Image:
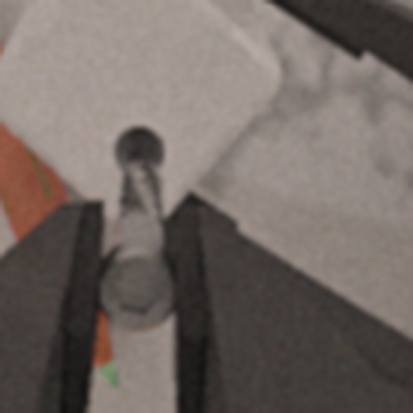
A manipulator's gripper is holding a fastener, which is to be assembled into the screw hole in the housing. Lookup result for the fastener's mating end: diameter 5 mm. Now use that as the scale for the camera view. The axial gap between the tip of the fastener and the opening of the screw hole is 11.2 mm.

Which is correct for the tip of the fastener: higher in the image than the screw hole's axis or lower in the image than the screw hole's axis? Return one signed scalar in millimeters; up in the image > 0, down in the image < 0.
-0.6
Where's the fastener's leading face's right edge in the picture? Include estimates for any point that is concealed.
(162, 182)
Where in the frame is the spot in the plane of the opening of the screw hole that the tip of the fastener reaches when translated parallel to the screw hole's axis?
(142, 156)
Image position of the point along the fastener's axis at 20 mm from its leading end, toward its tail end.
(139, 236)
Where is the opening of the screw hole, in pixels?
(139, 152)
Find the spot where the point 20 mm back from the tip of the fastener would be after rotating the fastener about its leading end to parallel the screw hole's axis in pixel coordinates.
(139, 236)
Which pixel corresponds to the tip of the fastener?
(141, 182)
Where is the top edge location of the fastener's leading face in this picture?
(141, 161)
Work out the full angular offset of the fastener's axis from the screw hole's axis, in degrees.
0
